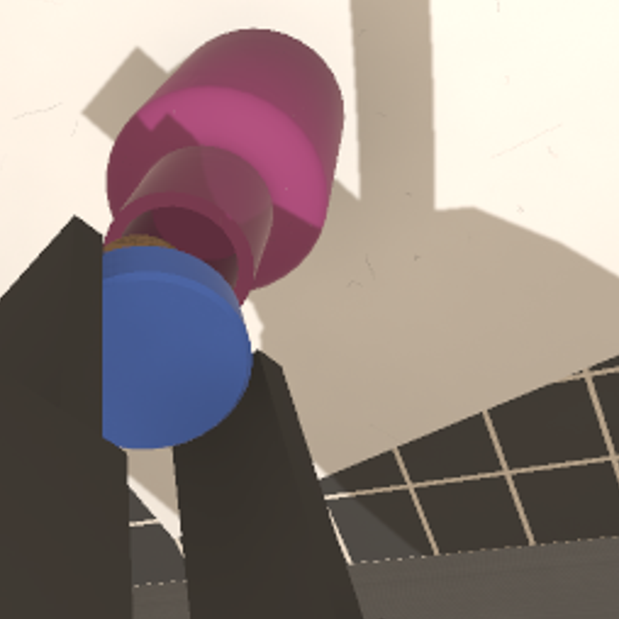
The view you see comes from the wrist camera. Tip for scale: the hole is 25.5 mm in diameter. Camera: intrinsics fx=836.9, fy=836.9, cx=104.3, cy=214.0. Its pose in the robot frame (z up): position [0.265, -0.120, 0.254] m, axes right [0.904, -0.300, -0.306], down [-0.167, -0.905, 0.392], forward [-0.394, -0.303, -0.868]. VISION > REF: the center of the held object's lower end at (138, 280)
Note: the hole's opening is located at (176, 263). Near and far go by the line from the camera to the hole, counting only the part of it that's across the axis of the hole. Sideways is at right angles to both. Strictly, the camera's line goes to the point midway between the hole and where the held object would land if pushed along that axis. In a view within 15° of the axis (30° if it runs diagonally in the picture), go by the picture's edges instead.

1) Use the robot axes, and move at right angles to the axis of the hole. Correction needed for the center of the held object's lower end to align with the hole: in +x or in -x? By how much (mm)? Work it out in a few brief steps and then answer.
Move right ≈ 4.9 mm, along [0.74, -0.67, 0.00]
Move away from the camera ≈ 0.6 mm, along [-0.67, -0.74, 0.00]
x: 4.9 × 0.74 + 0.6 × -0.67 = 3.2 mm
=> +x, 3.2 mm
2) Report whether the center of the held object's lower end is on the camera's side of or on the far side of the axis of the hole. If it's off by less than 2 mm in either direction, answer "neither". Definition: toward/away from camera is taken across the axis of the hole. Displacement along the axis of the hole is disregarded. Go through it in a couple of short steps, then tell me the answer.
Leading end at (138, 280), hole at (176, 263)
Gap along the axis ≈ 13.9 mm
Pushed straight in, it lands at (156, 249)
Its miss has a component of 2.4 px towards the camera
Scale that way ≈ 4.2 px/mm
Offset = 2.4 / 4.2 = 0.6 mm
=> neither
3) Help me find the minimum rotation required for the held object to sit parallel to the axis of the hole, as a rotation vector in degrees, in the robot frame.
[-6, -17, 0]
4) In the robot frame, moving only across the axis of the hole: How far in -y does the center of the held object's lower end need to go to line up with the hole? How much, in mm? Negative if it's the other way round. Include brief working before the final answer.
Move right ≈ 4.9 mm, along [0.74, -0.67, 0.00]
Move away from the camera ≈ 0.6 mm, along [-0.67, -0.74, 0.00]
y: 4.9 × -0.67 + 0.6 × -0.74 = -3.7 mm
=> 3.7
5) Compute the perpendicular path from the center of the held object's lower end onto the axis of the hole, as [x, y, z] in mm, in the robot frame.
[3.3, -3.7, 0.0]
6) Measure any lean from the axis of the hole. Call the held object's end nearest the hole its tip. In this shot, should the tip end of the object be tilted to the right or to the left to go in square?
It should be tilted to the right.
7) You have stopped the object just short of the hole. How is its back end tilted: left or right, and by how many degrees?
Right, 17°
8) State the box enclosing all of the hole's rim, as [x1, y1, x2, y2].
[118, 206, 238, 317]
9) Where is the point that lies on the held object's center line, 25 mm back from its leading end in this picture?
(144, 356)
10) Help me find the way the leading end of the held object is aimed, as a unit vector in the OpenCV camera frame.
[0.00, -0.43, 0.91]
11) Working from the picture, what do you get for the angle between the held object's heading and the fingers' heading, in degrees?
0°
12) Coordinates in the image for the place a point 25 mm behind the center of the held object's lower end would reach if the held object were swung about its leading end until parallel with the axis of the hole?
(97, 350)
